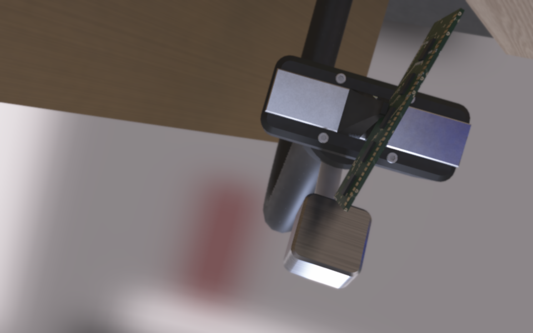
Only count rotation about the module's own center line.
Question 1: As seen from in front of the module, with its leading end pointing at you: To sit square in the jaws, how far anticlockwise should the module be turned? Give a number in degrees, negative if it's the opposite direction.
13
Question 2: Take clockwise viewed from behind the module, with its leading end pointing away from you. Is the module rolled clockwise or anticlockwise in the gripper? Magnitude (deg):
anticlockwise, 13 degrees
